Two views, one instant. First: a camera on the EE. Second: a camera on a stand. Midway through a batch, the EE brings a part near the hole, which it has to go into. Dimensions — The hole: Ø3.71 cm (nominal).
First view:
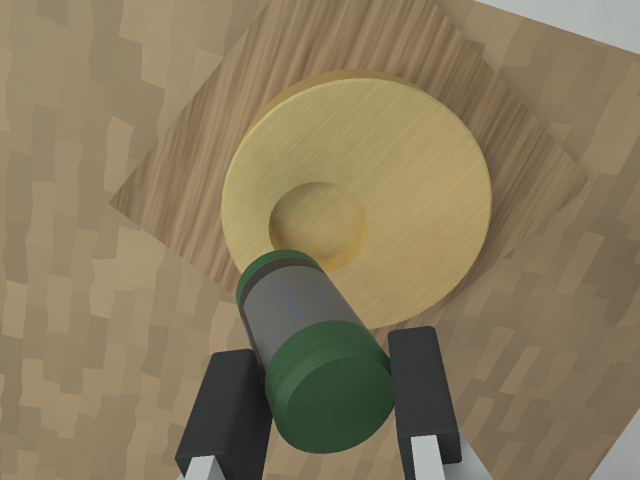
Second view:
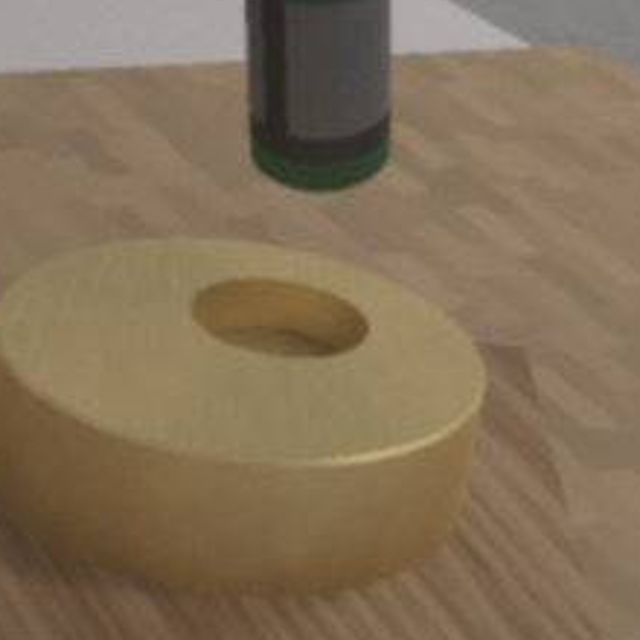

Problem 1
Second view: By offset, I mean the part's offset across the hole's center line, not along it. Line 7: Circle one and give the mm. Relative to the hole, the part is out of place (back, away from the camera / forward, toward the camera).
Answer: Back, away from the camera, 14.3 mm

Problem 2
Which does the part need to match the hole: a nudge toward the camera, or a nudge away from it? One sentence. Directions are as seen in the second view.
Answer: It needs a nudge toward the camera.

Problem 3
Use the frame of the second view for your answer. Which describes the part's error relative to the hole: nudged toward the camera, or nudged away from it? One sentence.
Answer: It's nudged away from the camera.

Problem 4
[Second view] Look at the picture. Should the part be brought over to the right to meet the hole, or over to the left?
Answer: left

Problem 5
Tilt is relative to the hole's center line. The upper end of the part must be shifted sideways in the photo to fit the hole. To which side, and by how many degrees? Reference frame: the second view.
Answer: Right, 8°

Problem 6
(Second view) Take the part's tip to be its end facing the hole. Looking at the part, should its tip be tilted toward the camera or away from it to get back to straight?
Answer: toward
